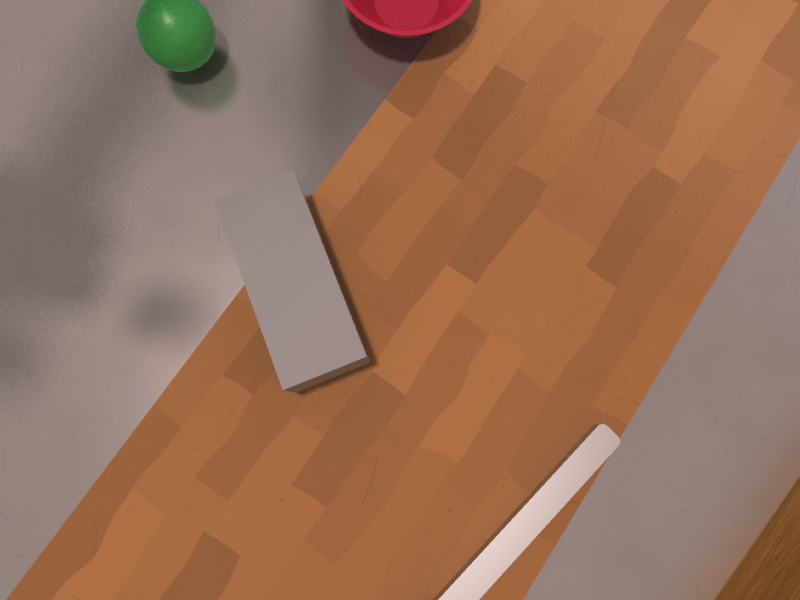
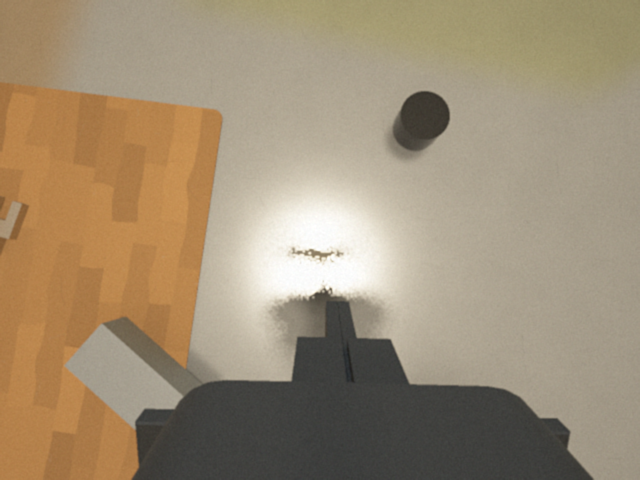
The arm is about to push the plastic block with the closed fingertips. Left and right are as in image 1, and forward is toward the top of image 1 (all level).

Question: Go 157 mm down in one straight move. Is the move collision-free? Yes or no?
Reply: Yes
